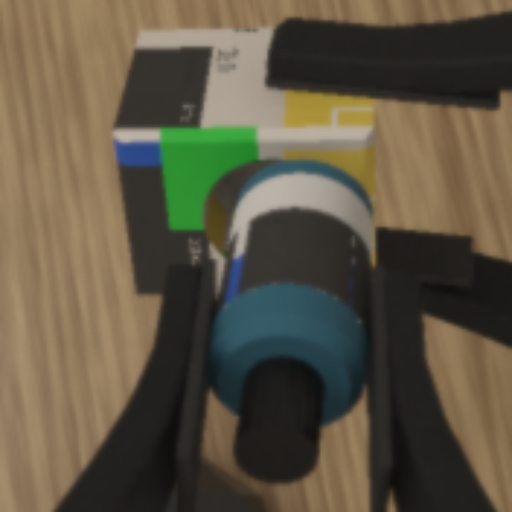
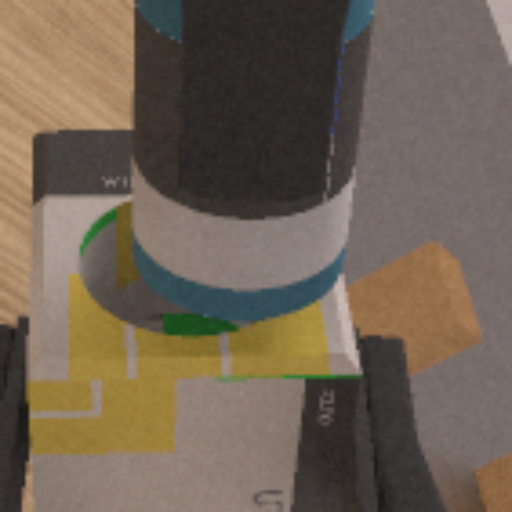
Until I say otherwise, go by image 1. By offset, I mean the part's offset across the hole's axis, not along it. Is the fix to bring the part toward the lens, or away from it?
Away from the lens, 4.9 mm.

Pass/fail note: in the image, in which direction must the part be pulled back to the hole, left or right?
Left

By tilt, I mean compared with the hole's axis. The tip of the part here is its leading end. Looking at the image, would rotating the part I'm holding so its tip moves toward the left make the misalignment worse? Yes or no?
No
